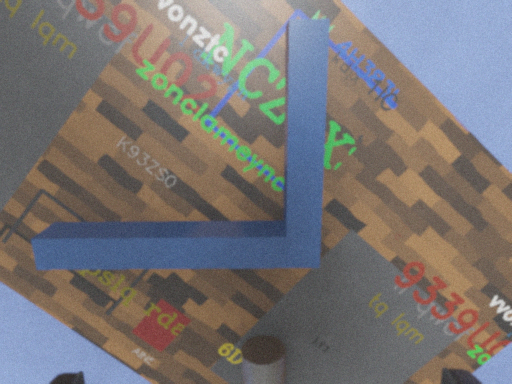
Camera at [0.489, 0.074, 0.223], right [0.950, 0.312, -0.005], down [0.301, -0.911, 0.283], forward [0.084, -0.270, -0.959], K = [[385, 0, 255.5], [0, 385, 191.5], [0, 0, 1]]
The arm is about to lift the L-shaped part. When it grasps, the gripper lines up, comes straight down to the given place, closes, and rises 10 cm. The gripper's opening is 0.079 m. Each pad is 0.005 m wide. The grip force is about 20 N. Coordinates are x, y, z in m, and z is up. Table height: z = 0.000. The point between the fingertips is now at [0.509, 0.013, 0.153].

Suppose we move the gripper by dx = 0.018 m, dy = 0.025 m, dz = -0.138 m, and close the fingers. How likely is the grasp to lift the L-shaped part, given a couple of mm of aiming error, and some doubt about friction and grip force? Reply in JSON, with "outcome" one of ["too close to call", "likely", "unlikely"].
{"outcome": "likely"}

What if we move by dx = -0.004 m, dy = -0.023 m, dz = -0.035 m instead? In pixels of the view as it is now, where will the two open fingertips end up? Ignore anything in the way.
[106, 349] and [348, 346]

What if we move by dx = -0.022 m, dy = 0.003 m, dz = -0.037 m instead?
[68, 263] and [324, 260]
